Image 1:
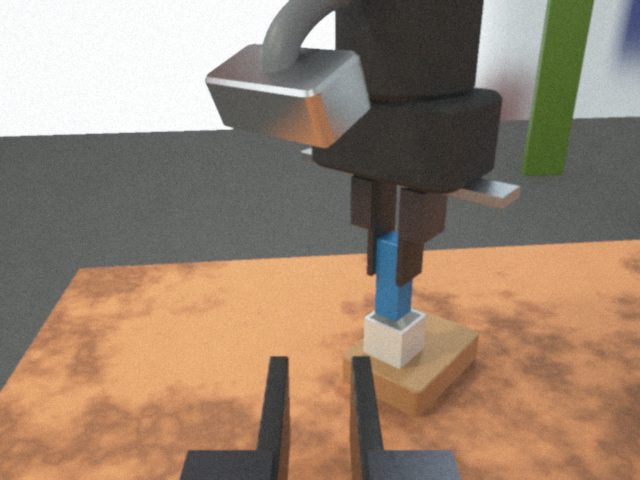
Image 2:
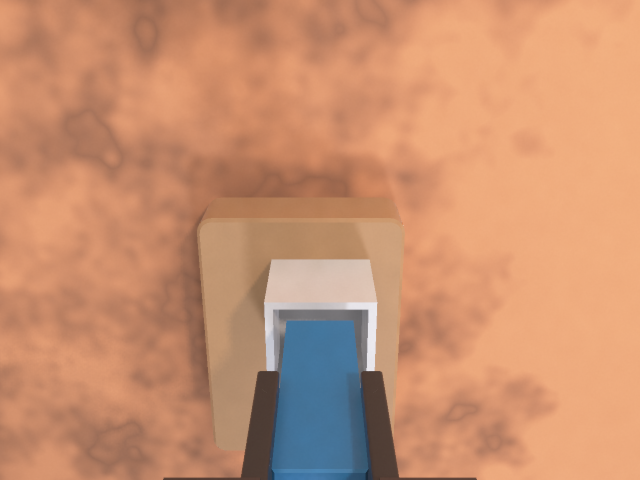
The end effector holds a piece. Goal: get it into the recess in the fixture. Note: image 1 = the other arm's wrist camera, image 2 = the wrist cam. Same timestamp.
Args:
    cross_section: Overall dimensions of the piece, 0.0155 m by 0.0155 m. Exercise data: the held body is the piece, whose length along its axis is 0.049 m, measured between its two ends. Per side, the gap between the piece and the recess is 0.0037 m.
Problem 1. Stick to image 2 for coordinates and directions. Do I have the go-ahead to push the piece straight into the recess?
Not yet. Shift the piece 3.6 mm away from the camera. Then push it straight in.
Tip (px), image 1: (392, 312)
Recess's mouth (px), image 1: (395, 316)
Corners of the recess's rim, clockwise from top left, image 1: (368, 317), (390, 302), (421, 314), (401, 331)
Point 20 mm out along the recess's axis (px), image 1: (397, 287)
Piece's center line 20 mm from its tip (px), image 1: (394, 283)
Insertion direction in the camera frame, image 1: [0.01, 0.91, 0.42]
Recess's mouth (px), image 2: (320, 350)
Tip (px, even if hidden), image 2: (320, 348)
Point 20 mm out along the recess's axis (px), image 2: (320, 401)
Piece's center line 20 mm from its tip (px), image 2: (320, 399)
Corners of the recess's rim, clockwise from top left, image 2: (272, 309), (368, 309), (366, 389), (275, 389)
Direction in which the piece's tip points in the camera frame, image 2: [0.00, -0.38, 0.93]
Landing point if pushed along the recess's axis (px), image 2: (319, 338)
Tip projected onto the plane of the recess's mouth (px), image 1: (392, 318)
